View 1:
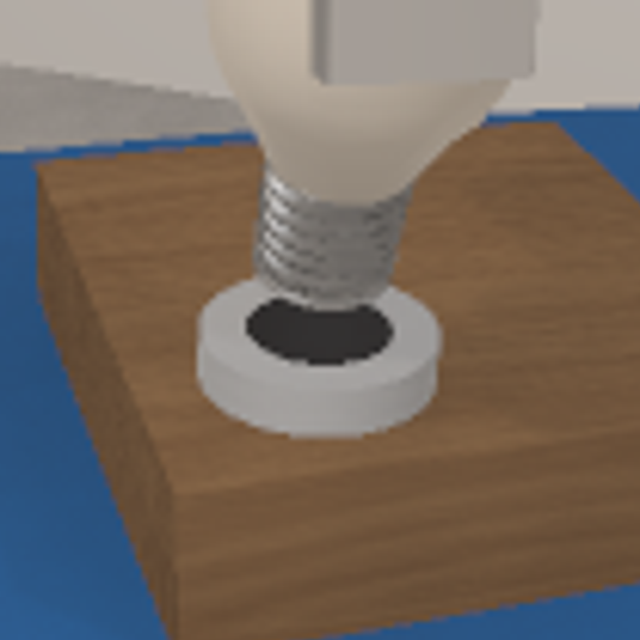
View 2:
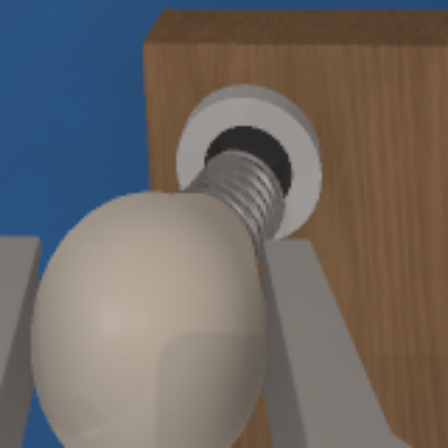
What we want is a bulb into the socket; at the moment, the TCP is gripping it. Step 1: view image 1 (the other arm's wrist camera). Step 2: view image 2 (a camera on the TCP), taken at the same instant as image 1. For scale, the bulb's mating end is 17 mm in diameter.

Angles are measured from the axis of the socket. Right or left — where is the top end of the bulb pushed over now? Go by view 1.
It is pushed over to the right.
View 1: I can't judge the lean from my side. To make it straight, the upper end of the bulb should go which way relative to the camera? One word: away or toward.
away
